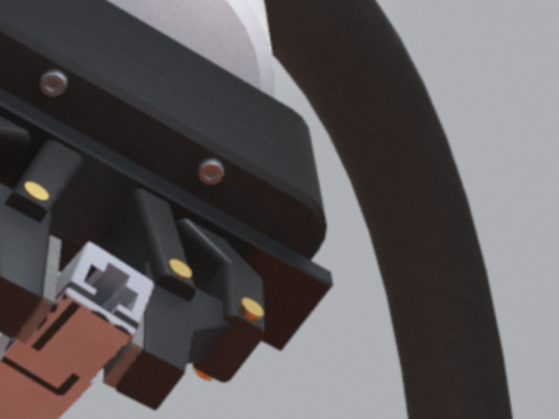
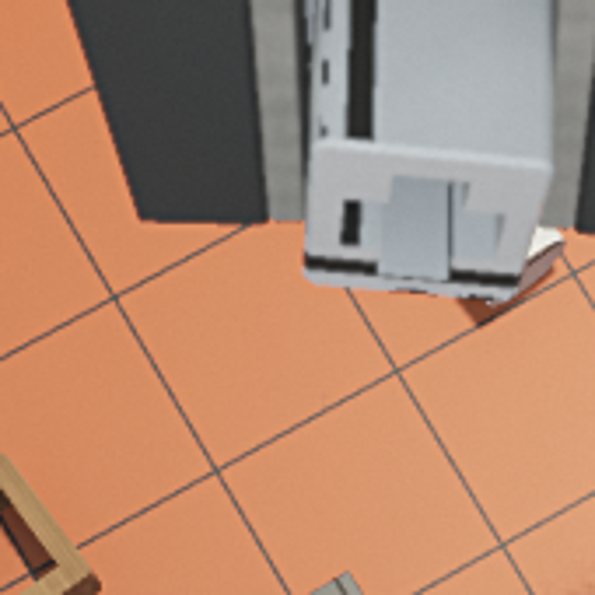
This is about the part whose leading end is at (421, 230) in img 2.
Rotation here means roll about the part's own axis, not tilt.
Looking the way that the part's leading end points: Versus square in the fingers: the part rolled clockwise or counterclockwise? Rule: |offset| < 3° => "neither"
Counterclockwise
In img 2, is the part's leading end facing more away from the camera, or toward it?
Toward
